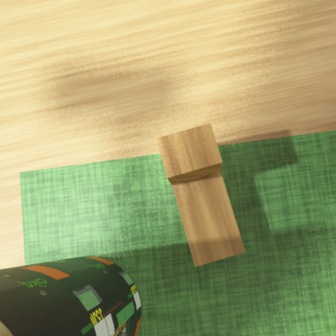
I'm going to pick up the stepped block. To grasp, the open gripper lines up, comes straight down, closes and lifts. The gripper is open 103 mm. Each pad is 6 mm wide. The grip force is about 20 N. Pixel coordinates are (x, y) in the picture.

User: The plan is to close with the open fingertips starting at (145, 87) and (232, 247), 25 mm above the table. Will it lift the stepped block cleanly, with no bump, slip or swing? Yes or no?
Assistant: Yes
